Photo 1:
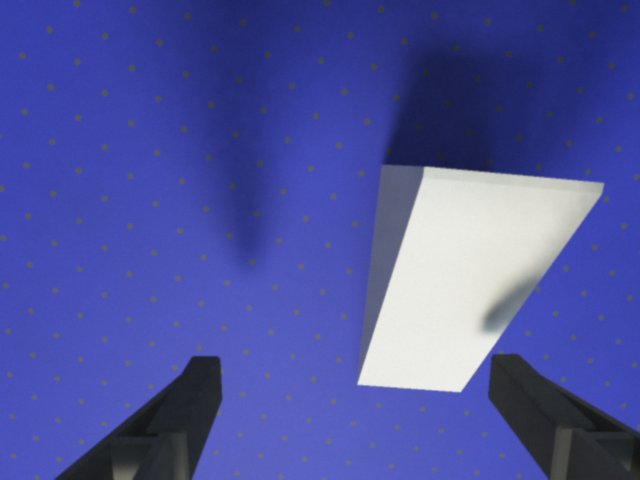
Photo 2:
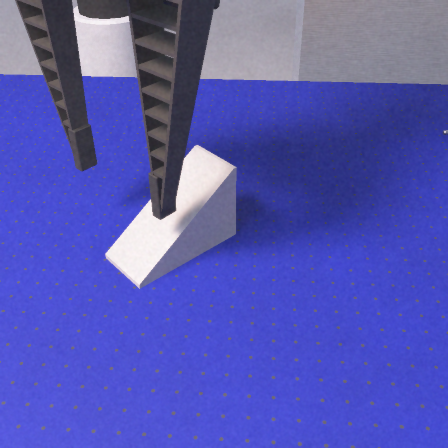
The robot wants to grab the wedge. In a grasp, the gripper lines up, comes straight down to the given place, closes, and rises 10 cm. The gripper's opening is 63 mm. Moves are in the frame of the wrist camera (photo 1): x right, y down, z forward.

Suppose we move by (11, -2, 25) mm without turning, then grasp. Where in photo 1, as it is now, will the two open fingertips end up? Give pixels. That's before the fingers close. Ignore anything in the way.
(278, 341) and (489, 340)

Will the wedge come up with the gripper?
Yes

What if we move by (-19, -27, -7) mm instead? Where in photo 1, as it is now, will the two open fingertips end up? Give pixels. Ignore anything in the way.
(127, 263) and (415, 262)

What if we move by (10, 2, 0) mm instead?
(266, 385) and (532, 383)

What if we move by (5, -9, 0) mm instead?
(241, 341) and (508, 339)

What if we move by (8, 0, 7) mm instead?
(262, 368) and (510, 366)

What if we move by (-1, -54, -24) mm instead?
(184, 118) and (542, 119)
